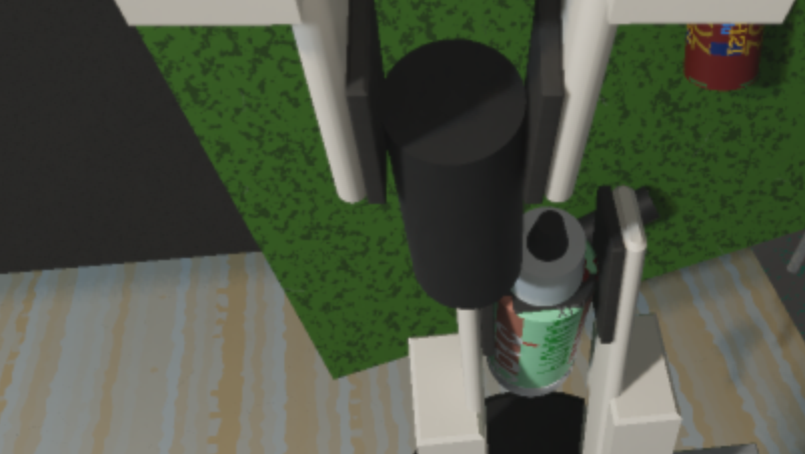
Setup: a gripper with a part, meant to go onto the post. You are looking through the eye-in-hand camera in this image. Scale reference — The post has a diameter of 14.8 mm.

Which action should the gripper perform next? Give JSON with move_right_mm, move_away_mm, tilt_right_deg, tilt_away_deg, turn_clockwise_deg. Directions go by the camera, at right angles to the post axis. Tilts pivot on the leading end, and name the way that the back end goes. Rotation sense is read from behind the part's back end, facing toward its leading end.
{"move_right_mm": 13.2, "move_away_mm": 8.1, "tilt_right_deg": 2, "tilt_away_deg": -2, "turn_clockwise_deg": 0}
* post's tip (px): (550, 222)
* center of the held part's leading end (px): (467, 259)
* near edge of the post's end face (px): (549, 234)
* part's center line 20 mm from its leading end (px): (462, 204)
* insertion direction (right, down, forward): [0.03, 0.36, 0.93]
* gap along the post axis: 1.6 mm
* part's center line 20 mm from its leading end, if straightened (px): (465, 210)
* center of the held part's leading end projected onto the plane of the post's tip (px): (467, 262)
